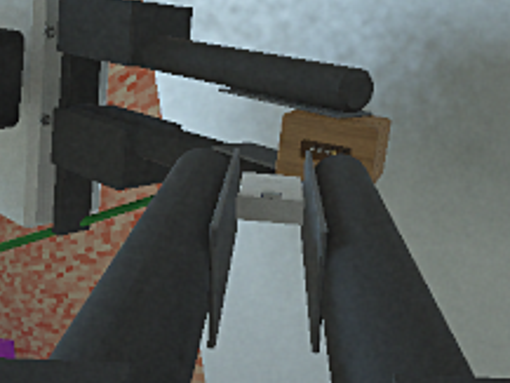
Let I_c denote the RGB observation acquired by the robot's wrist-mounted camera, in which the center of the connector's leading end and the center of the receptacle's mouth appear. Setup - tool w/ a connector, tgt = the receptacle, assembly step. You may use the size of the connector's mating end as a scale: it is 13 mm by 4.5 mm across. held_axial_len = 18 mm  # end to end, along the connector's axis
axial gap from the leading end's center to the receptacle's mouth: 24.4 mm
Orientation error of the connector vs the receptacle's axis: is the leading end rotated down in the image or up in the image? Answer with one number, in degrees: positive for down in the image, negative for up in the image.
-4
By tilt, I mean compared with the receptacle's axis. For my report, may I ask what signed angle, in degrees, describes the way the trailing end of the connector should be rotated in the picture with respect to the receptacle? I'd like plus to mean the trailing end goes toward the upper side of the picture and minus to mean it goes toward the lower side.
+4°
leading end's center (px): [271, 183]
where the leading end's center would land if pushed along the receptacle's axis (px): [301, 164]
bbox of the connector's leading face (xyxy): [241, 171, 301, 196]
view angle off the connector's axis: 17 degrees
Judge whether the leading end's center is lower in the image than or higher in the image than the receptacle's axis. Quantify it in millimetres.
3.4 mm lower
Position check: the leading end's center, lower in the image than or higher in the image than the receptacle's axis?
lower
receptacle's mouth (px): [325, 152]
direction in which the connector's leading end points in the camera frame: [0.00, -0.22, 0.97]
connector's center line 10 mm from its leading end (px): [270, 198]
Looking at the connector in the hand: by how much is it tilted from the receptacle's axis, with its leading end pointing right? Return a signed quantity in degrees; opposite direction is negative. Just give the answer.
-18
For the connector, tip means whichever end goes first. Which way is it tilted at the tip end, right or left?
left
